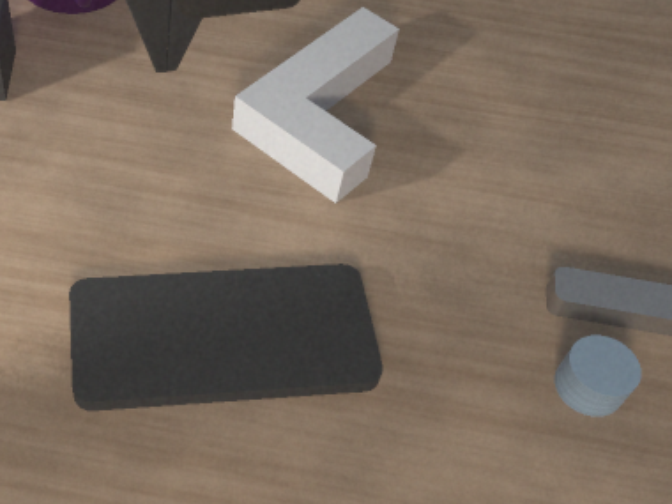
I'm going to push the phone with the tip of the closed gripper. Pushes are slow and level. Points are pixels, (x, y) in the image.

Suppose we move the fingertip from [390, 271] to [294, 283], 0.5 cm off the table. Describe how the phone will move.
It slides, and turns counterclockwise by about 5° (seen from above).

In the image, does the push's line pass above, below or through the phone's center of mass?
Above it

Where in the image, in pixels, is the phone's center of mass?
[223, 333]

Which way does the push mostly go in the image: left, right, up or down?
left
